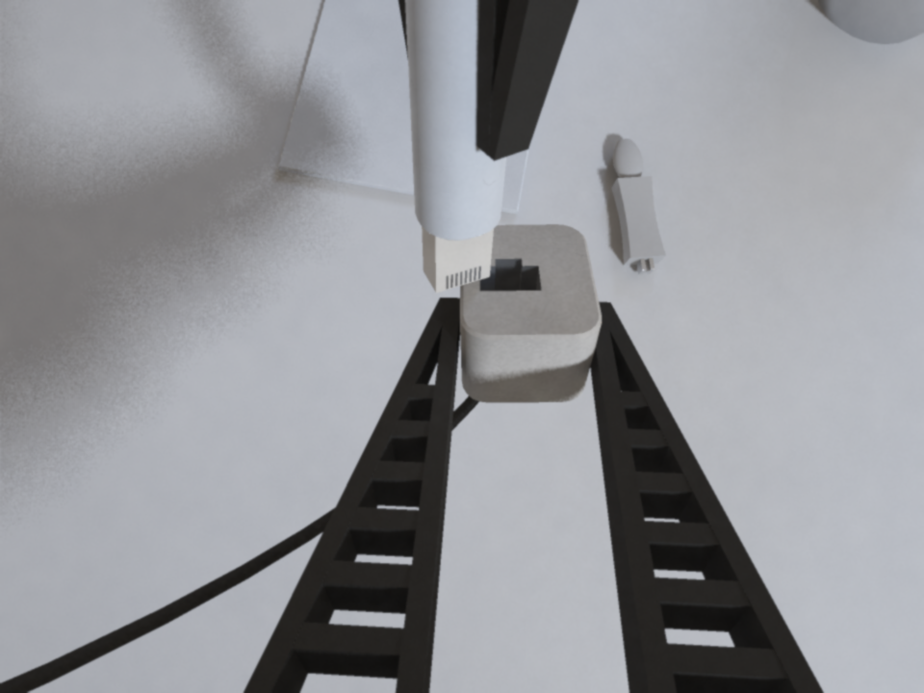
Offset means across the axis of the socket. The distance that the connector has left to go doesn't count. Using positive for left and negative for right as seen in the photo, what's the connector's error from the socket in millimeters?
+10.7 mm
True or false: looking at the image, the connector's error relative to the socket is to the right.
False
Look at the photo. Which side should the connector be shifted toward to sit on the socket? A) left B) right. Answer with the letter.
B
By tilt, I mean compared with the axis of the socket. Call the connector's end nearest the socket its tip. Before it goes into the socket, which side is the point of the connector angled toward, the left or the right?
It's angled toward the left.
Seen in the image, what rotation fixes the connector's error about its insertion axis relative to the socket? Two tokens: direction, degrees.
clockwise 25
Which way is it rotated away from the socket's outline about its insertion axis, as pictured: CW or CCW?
CCW
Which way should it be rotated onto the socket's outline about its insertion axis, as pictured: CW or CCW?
CW
